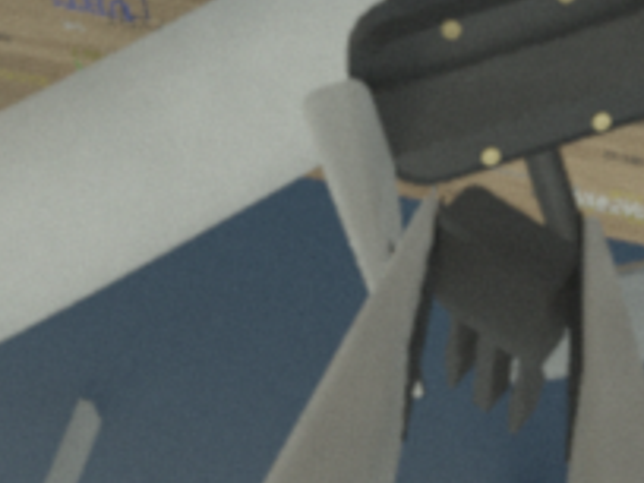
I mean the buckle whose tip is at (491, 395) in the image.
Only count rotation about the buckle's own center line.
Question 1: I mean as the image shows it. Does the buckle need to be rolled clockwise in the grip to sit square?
no
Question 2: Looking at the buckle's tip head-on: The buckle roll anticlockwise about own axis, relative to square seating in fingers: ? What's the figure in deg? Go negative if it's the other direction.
31
